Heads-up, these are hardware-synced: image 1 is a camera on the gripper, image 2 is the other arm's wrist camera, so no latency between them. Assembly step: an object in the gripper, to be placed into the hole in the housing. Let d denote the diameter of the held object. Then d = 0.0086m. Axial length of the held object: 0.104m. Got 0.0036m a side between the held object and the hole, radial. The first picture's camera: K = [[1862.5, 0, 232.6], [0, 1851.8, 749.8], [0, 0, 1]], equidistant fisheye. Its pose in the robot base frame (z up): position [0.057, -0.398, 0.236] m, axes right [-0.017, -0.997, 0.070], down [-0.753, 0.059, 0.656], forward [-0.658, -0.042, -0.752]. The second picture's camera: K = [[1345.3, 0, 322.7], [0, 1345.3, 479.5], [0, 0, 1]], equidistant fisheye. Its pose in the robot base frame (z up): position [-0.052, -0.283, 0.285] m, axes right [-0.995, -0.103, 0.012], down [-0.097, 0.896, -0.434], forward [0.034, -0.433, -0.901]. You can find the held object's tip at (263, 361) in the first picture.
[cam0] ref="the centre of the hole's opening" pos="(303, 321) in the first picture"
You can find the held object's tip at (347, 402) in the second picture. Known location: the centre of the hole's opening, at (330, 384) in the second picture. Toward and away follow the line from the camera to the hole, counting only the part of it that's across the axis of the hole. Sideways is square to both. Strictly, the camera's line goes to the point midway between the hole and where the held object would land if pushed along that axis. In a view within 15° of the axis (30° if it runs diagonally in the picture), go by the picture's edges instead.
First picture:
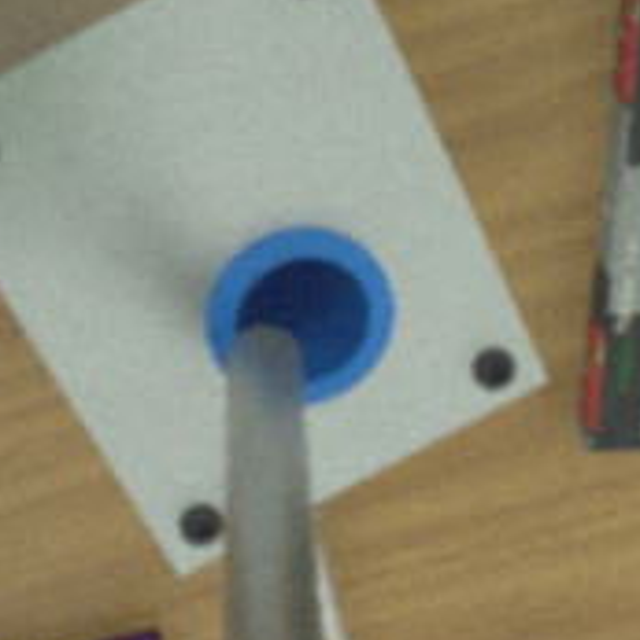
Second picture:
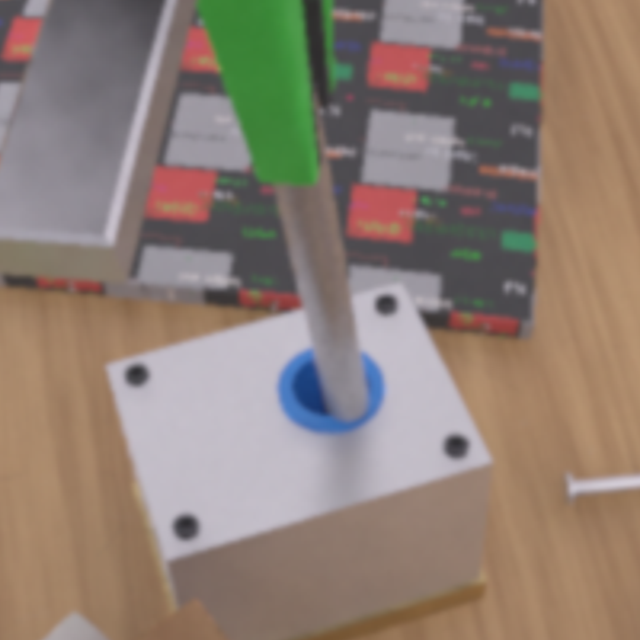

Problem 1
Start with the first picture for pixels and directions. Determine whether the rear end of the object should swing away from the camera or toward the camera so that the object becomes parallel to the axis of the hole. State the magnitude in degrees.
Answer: Away, 8°

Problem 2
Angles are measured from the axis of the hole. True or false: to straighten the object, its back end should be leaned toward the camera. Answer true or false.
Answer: false

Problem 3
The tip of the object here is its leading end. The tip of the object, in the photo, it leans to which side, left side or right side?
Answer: right

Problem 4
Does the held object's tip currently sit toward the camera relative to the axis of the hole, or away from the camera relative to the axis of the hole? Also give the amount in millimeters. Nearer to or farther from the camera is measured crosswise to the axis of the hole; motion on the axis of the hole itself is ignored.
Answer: Away, 1 mm

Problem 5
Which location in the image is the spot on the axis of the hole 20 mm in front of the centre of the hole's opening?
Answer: (351, 397)

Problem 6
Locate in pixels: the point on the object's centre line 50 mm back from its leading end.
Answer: (270, 577)

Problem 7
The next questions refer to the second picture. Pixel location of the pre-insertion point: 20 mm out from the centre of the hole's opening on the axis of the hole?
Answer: (327, 319)

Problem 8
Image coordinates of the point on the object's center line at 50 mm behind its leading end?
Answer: (320, 271)

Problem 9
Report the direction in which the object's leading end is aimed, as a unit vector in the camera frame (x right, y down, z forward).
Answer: [0.10, 0.38, 0.92]

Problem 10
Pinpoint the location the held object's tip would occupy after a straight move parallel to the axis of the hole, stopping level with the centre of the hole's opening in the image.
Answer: (347, 405)

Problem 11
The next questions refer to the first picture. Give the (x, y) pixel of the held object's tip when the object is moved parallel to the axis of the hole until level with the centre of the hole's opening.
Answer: (261, 357)
